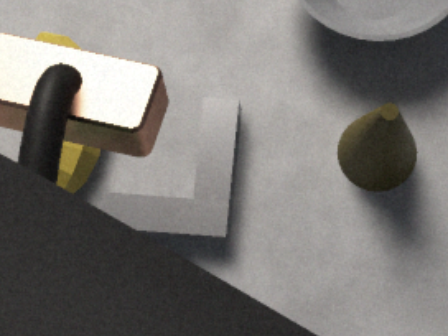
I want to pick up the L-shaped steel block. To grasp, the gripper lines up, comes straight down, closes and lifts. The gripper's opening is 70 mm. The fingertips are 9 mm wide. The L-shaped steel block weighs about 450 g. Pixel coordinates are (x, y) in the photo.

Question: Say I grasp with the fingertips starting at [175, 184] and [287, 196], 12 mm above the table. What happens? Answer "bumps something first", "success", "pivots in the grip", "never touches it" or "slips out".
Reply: success
